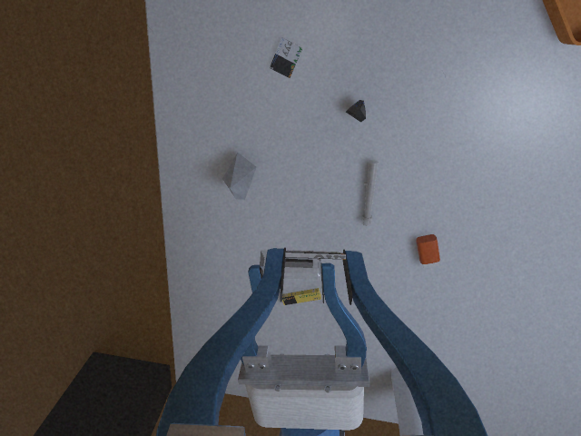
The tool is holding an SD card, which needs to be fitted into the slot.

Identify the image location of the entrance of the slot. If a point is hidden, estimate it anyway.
(289, 258)
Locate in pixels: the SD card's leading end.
(311, 253)
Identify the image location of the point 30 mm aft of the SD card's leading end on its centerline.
(315, 255)
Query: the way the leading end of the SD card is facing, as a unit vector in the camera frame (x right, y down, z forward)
[0.02, 0.07, 1.00]
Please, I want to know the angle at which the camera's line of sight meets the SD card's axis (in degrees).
3°
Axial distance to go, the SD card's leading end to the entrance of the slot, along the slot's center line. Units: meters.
0.0124 m
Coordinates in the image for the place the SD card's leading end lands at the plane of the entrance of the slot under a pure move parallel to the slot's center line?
(312, 259)
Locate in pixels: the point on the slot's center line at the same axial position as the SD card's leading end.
(287, 252)
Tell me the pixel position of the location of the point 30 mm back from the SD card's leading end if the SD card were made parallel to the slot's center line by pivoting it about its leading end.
(311, 232)
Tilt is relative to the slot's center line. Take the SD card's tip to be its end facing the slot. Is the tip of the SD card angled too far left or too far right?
Too far left
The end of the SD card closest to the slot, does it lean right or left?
It leans left.
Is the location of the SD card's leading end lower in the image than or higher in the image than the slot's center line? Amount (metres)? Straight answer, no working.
lower, 0.0005 m
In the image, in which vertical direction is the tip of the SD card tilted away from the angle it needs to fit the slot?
Up
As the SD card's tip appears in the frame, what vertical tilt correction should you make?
Tip tilted down
